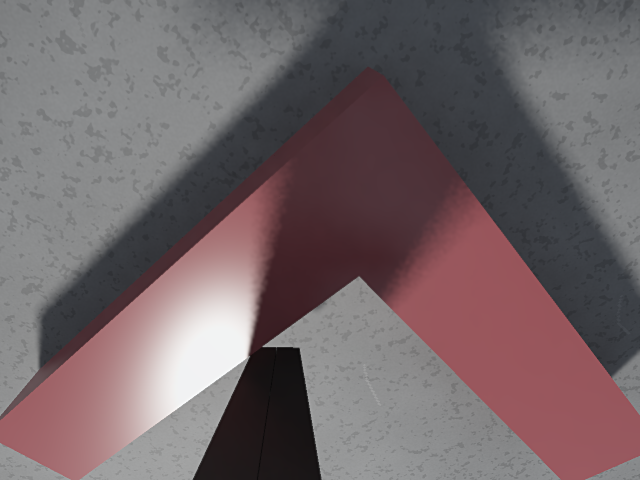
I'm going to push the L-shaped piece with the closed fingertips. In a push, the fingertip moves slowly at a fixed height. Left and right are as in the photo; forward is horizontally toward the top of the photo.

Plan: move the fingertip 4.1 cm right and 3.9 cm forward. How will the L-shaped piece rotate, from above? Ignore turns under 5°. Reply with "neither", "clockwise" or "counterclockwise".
neither
